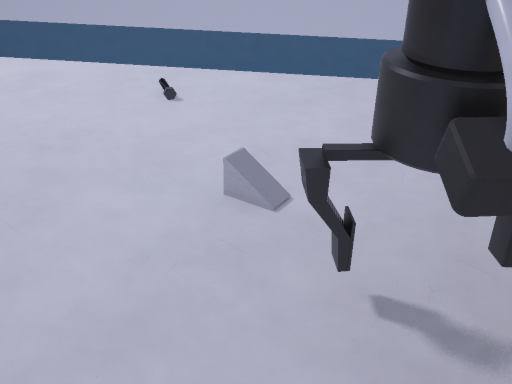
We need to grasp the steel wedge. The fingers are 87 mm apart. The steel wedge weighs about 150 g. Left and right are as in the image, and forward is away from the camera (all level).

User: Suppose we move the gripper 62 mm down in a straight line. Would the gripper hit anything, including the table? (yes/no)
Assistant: yes
